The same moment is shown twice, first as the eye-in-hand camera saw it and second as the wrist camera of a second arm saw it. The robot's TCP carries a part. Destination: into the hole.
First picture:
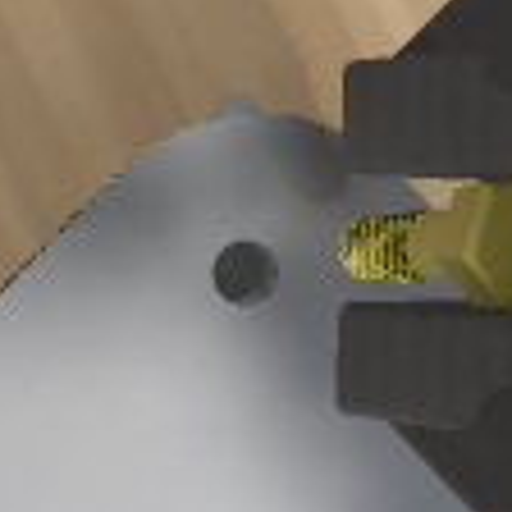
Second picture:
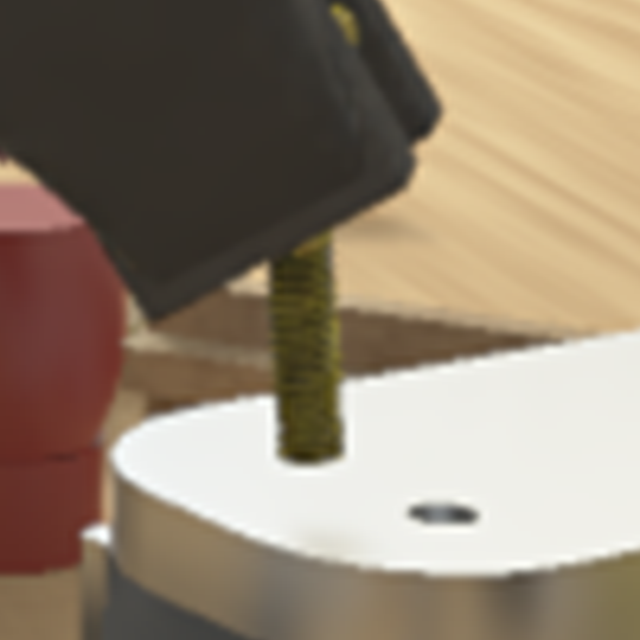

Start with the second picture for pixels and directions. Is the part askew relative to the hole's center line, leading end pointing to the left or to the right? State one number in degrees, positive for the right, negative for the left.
6

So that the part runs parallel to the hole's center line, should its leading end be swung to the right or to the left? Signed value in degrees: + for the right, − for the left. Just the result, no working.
-6

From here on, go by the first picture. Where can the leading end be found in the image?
(368, 248)

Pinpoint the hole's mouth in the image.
(245, 273)

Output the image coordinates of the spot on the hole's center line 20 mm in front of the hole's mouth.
(286, 288)

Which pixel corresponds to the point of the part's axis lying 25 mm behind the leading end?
(493, 242)

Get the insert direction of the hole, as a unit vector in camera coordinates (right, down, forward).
[-0.13, 0.02, 0.99]

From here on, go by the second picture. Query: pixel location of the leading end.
(311, 456)

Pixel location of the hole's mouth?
(443, 514)

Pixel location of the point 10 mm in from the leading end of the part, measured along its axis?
(303, 318)

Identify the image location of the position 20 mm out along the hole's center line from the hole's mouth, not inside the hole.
(459, 234)

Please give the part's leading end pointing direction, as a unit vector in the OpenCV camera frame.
[0.09, 0.94, 0.33]

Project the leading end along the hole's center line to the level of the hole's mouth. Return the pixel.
(308, 512)

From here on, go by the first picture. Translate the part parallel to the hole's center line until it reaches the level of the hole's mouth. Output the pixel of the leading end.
(357, 246)

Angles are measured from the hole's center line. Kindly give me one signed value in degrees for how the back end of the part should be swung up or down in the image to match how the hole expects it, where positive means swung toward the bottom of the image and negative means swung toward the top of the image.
+3°

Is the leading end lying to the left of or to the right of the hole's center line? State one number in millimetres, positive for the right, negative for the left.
9.1
